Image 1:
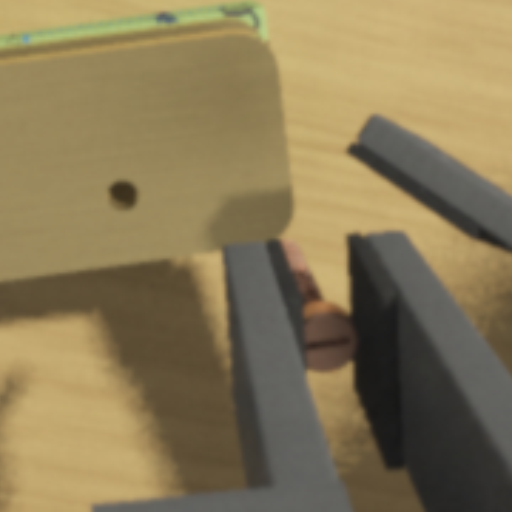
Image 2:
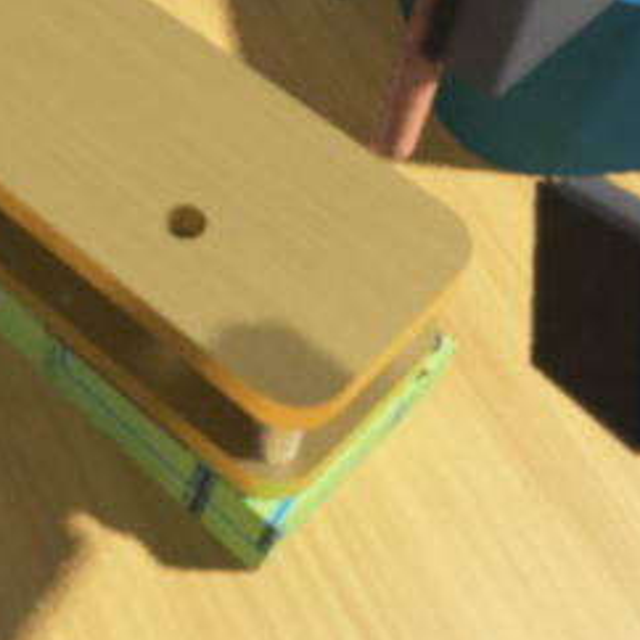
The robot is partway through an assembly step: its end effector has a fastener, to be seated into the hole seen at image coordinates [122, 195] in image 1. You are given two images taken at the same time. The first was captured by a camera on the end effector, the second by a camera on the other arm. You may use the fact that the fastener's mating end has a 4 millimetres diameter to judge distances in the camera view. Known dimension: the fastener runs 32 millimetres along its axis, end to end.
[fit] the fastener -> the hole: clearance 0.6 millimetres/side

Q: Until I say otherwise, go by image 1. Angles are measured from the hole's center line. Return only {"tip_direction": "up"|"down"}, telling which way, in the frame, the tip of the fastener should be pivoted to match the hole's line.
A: {"tip_direction": "down"}

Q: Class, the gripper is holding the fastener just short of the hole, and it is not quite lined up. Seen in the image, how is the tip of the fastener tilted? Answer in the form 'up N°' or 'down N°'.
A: up 2°

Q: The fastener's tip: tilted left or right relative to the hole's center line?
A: Left

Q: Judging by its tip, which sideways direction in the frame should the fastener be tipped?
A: Right

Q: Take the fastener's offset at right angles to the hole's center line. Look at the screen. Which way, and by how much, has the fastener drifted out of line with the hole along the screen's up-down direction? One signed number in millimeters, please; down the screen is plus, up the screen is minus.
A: -1.4 mm

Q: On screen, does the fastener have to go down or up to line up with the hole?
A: Down
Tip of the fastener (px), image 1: (286, 252)
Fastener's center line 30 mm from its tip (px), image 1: (323, 337)
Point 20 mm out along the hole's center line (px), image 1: (119, 228)
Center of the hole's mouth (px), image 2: (185, 222)
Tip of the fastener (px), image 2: (391, 143)
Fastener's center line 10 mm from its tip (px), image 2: (412, 80)
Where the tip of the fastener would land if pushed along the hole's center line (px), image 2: (329, 345)
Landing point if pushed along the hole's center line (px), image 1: (262, 185)
